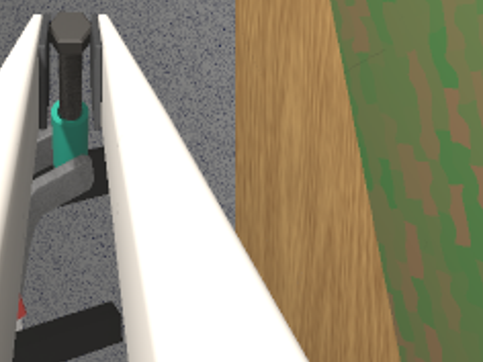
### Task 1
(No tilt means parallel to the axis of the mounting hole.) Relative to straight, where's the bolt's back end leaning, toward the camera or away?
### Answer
It's leaning toward the camera.

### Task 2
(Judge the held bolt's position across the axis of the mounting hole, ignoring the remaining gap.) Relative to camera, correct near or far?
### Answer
Far

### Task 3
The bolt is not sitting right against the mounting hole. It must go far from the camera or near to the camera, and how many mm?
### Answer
Far from the camera, by 4.4 mm.

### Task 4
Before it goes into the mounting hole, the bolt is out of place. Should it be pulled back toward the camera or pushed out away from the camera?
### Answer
Pushed out
